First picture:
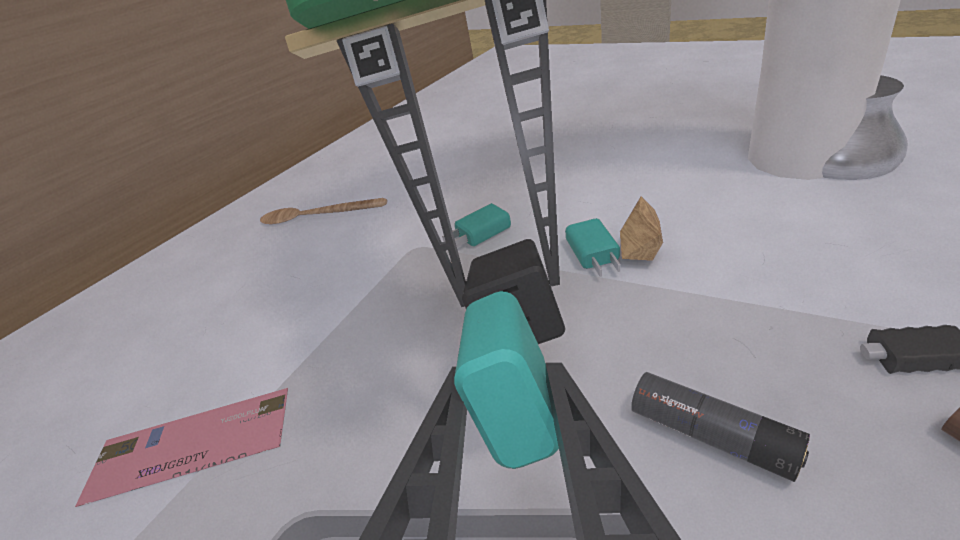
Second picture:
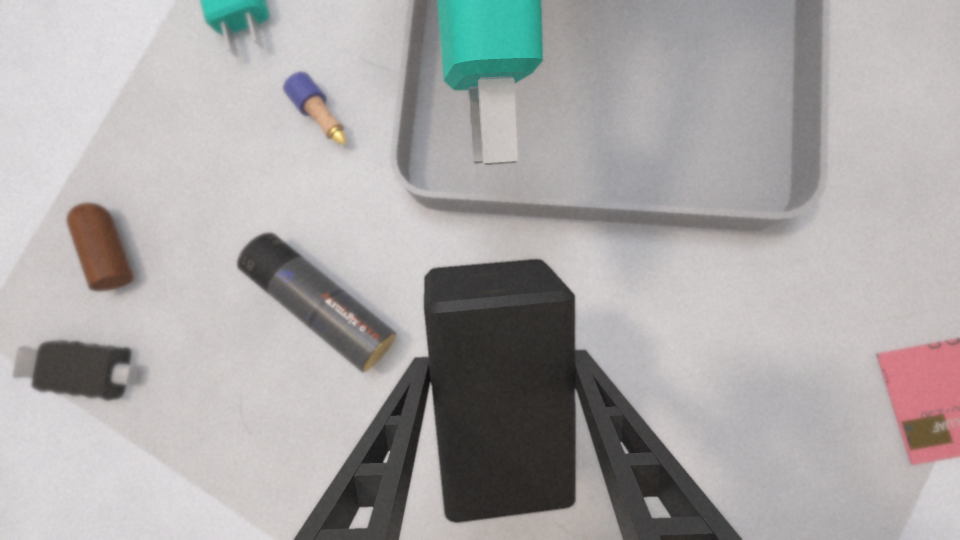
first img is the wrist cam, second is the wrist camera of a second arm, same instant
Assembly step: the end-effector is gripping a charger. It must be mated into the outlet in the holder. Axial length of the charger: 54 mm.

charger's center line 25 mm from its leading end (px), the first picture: [505, 353]
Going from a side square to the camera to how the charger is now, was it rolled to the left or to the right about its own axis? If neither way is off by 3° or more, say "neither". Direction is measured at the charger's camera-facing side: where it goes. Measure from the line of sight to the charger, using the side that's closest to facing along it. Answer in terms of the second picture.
right
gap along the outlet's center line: 26.7 mm
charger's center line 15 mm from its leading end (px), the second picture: [489, 82]
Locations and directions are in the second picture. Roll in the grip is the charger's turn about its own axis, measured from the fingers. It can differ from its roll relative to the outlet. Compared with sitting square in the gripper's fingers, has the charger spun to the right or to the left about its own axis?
right
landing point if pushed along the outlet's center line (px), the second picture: [500, 291]
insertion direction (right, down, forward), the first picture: [0.04, -0.25, 0.97]
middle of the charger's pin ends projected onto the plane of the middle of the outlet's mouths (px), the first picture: [503, 292]
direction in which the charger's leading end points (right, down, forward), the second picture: [0.06, 0.97, 0.25]
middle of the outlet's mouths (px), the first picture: [515, 306]
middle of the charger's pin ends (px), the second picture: [493, 163]
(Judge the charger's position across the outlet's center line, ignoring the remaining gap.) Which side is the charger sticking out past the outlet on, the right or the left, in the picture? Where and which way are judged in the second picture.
right
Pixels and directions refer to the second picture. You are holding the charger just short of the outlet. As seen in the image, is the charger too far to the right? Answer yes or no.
Yes
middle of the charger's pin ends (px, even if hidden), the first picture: [504, 317]
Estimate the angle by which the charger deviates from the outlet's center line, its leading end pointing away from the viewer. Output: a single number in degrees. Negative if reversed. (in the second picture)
-2
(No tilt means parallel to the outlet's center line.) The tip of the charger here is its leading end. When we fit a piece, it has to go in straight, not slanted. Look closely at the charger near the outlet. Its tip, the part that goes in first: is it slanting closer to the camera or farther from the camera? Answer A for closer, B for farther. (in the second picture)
A
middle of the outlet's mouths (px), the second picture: [487, 282]
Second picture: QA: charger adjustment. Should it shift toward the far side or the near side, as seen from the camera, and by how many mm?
Far side, 6.3 mm
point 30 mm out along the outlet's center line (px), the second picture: [478, 145]
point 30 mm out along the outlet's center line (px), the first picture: [518, 337]
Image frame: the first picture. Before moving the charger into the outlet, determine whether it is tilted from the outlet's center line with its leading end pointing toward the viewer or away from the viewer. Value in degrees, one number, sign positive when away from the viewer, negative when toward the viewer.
-2
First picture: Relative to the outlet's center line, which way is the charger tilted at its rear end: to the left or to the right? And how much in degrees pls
right, 1°
